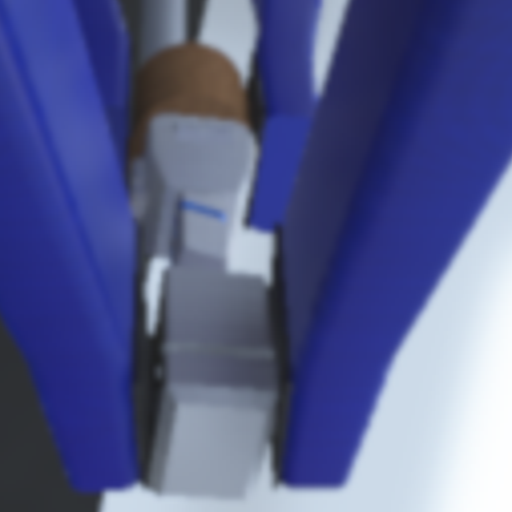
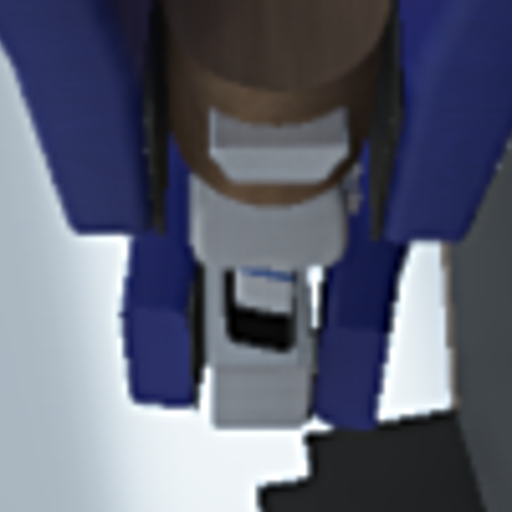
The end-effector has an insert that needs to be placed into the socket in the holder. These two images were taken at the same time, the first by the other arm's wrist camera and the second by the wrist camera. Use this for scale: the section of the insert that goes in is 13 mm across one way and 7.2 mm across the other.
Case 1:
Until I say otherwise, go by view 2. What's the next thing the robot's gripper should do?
It's lined up and straight, so push it straight in.
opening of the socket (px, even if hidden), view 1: [204, 324]
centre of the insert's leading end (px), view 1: [199, 284]
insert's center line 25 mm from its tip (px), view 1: [193, 187]
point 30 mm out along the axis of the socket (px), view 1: [196, 200]
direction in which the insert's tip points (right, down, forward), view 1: [0.03, 0.78, -0.63]
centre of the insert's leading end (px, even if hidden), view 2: [263, 269]
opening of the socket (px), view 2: [259, 300]
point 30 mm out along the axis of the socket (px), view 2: [264, 182]
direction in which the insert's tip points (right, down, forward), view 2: [-0.03, 0.48, 0.88]
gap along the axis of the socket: 9 mm
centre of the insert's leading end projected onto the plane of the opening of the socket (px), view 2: [262, 299]
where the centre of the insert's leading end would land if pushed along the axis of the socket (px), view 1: [202, 323]
